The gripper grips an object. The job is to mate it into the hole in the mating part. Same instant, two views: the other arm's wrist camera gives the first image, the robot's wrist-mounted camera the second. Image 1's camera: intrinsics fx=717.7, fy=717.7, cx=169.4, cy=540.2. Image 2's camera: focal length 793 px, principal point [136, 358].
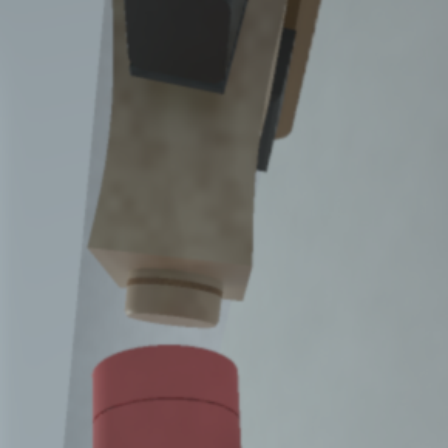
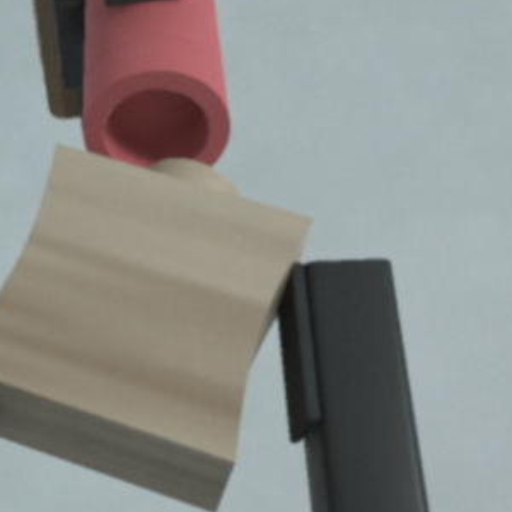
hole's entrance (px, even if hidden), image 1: [165, 376]
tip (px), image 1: [171, 321]
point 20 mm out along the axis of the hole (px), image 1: [162, 258]
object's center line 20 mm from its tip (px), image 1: [185, 190]
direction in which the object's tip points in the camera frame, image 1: [-0.12, 0.97, 0.19]
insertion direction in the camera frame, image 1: [0.02, 0.98, -0.18]
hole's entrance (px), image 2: [156, 133]
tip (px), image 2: [192, 194]
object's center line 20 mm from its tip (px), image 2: [146, 308]
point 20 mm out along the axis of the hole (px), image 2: [161, 231]
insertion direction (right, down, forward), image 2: [-0.02, -0.83, 0.55]
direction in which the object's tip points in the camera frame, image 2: [0.34, -0.85, 0.40]
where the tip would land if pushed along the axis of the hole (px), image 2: [188, 139]
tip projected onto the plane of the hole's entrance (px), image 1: [173, 388]
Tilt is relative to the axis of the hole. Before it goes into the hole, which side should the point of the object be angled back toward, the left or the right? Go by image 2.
It should be angled back toward the left.
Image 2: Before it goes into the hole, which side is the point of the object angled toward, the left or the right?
It's angled toward the right.
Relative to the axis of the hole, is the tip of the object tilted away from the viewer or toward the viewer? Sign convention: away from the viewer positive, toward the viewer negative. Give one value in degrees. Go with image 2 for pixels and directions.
-7
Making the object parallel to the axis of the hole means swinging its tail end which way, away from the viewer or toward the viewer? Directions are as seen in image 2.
toward
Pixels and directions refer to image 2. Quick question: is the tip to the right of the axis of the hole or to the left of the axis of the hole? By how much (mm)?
4.7 mm right
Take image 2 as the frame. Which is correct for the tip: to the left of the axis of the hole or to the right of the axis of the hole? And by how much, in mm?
4.7 mm right
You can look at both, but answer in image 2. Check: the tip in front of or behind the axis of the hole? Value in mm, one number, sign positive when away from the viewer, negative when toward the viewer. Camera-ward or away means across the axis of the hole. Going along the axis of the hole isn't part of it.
1.6
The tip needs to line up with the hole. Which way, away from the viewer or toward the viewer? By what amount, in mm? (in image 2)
1.6 mm toward
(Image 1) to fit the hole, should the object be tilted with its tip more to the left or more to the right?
right
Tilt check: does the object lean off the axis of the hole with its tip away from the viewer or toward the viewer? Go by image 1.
away
